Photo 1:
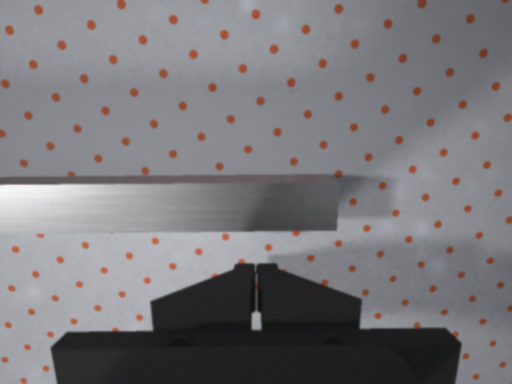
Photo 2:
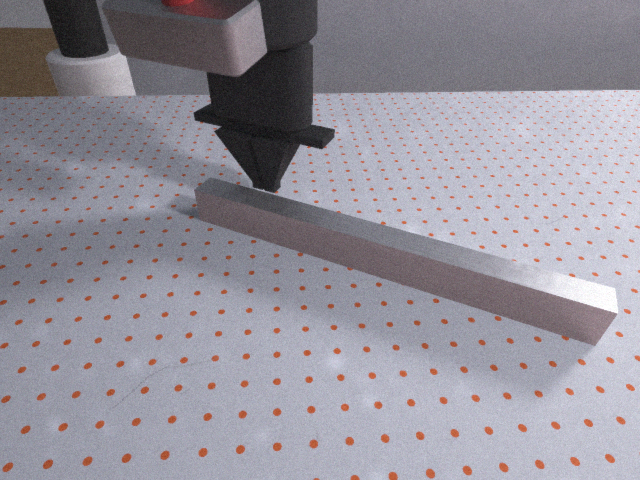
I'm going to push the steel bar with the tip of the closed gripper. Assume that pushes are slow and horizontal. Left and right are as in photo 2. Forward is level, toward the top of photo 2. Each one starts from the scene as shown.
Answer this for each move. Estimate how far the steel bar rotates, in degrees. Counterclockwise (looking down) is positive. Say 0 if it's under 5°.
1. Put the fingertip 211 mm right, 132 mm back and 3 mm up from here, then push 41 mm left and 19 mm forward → 0
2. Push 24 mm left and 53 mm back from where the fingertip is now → 17
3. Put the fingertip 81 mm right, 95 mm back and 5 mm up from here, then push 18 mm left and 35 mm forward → 0
